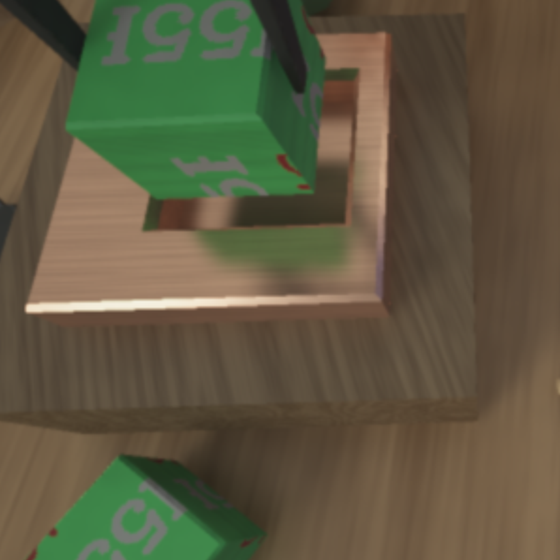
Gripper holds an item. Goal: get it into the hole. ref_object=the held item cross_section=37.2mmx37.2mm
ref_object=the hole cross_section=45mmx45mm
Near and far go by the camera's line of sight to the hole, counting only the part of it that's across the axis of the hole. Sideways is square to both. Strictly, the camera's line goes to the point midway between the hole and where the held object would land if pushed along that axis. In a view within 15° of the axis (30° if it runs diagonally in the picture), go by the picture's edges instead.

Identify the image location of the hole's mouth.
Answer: (258, 144)
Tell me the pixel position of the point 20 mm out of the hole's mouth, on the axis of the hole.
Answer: (209, 67)
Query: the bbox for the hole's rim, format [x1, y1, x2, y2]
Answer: [151, 73, 352, 224]
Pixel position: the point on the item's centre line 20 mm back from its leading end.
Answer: (184, 50)
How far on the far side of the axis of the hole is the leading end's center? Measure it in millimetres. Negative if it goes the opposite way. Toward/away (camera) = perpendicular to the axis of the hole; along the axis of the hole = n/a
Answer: -0.1
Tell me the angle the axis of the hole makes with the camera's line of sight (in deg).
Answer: 49 degrees
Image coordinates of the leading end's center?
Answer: (245, 129)
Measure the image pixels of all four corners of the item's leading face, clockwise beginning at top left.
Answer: (185, 71), (324, 64), (312, 192), (163, 197)
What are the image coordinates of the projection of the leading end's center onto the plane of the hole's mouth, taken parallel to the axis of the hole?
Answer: (256, 145)
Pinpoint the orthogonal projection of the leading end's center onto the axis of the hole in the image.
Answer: (247, 128)
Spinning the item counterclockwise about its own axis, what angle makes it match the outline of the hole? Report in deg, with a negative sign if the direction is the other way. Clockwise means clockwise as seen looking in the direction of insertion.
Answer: 2
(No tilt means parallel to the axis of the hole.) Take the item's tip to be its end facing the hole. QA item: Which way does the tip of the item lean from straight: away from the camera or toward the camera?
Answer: The tip leans 2° away from the camera.
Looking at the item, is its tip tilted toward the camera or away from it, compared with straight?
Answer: away
